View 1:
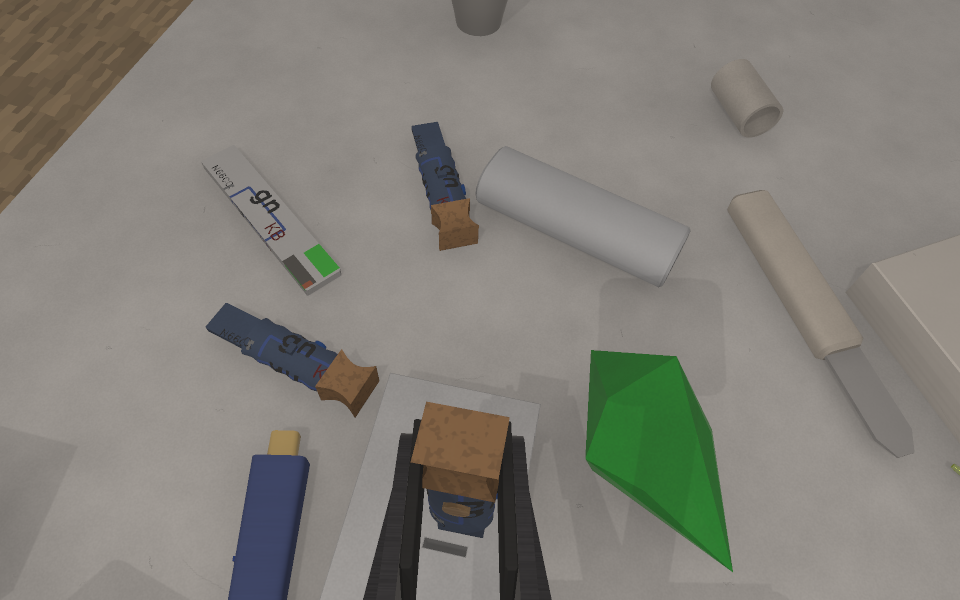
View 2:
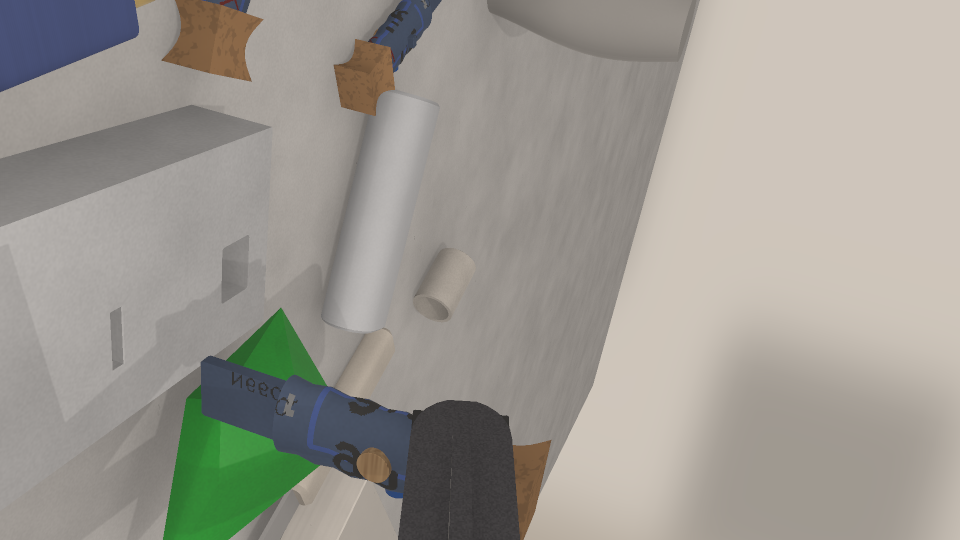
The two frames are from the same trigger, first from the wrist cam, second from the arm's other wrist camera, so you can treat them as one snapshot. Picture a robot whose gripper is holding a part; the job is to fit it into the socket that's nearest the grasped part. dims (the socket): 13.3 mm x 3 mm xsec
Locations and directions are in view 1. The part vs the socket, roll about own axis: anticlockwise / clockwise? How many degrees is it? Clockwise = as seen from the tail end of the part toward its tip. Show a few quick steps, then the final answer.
Across its tip, its midline runs from [440, 525] to [482, 533]
Matched to the socket, that would run from [440, 524] to [482, 534]
So it's rolled about 1° anticlockwise
Final answer: Anticlockwise, 1°

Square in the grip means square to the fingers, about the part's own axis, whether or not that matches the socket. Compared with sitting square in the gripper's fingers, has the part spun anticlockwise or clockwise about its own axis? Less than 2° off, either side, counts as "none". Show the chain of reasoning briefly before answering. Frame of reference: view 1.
Across its tip, its midline runs from [440, 525] to [482, 533]
Square in the fingers, that would run from [439, 529] to [483, 529]
So it's rolled about 10° clockwise
Final answer: Clockwise

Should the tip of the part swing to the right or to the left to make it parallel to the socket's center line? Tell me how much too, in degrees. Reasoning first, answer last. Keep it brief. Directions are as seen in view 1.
Tip at [461, 529]
50 mm back along its center line: [461, 469]
If it were straight, that would be at [463, 475]
The difference has a component of 2.0 px to the left
At about 4.59 px/mm, that's 2.0 / 4.59 = 0.4 mm
Its tail end leans asin(0.4 / 50) = 0° that way
Final answer: 0°

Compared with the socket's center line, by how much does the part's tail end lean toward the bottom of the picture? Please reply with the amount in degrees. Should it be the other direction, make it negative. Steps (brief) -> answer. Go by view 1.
Tip at [461, 529]
50 mm back along its center line: [461, 469]
If it were straight, that would be at [463, 475]
The difference has a component of 5.2 px toward the top of the picture
At about 4.52 px/mm, that's 5.2 / 4.52 = 1.2 mm
Its tail end leans asin(1.2 / 50) = 1° that way, so its tip points toward the bottom of the picture
Final answer: -1

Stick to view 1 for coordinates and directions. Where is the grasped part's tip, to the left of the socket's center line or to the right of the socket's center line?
Right

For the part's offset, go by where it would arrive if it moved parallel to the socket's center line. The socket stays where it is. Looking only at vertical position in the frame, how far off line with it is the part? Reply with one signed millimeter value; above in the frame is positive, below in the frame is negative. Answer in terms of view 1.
+0.7 mm

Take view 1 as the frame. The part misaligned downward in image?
No

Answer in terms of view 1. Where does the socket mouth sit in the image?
[445, 547]

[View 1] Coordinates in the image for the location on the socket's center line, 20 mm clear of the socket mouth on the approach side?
[444, 531]

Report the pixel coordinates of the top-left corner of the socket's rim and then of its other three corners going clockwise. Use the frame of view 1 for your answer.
[424, 537], [467, 546], [465, 556], [422, 547]

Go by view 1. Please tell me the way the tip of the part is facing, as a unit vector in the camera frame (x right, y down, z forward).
[-0.02, 0.54, 0.84]

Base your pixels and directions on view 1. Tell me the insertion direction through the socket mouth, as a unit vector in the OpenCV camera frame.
[-0.03, 0.52, 0.85]

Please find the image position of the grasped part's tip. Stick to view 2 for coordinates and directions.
[204, 384]

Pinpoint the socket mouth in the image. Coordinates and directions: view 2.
[117, 339]

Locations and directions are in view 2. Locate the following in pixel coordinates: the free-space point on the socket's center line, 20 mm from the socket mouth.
[203, 371]

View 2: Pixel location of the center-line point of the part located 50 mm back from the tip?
[440, 466]

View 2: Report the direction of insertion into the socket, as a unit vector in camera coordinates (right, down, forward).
[-0.93, -0.29, 0.24]

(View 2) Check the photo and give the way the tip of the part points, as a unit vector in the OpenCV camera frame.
[-0.94, -0.27, 0.23]

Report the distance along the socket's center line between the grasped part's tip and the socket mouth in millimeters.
19.2 mm

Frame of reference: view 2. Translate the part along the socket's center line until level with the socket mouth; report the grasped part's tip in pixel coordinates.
[124, 354]

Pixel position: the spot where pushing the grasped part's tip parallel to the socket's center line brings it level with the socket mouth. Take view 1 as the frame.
[460, 544]
